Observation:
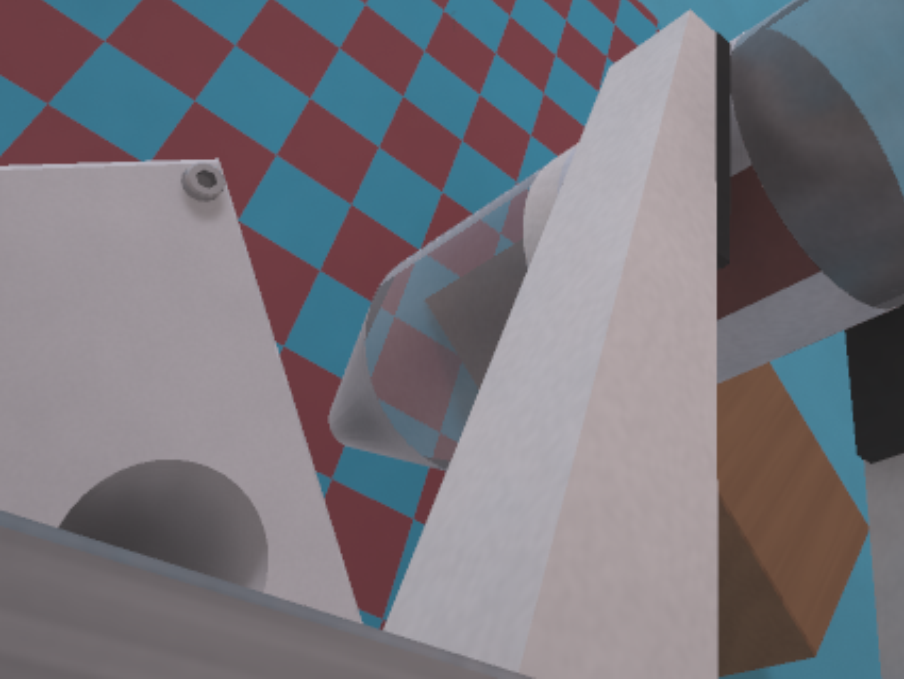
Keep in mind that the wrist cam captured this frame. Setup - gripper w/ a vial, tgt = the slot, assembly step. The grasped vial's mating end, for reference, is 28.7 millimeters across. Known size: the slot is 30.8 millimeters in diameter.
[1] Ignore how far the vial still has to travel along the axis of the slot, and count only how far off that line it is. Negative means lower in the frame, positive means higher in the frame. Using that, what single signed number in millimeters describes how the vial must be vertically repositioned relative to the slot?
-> -6.1 mm
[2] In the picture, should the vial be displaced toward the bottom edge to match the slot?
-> Yes
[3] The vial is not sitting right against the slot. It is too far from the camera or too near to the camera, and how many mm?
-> Too far from the camera, by 12.9 mm.
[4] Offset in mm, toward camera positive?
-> -12.9 mm
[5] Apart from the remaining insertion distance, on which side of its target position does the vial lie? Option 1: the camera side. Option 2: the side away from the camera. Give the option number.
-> 2
